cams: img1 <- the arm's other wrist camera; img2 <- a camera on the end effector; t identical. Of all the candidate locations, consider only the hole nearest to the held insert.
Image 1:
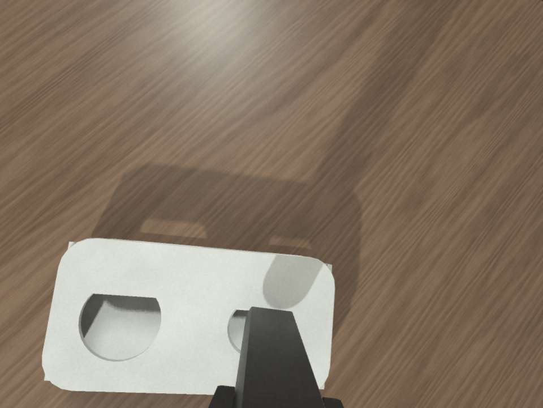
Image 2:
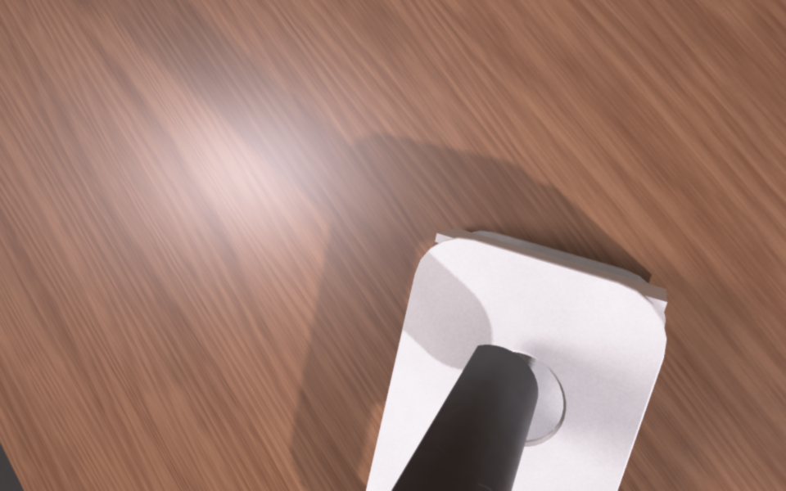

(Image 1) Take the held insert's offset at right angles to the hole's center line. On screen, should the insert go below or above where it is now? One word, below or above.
below

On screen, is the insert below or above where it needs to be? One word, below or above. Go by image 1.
above

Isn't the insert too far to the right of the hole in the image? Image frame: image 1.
Yes

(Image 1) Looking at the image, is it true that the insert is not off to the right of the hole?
No

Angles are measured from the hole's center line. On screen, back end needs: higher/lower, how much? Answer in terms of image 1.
Higher, 4°

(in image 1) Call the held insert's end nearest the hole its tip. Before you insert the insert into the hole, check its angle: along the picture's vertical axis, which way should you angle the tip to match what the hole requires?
Down

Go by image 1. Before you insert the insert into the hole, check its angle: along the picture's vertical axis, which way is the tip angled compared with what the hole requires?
Up

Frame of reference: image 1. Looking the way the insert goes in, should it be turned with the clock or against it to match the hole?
Against it

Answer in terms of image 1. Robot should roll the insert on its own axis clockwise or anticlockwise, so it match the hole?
anticlockwise

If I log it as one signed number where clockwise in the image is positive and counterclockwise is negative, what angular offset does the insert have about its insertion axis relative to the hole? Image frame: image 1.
2°

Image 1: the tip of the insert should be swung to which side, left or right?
left

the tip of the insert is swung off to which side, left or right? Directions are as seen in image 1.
right
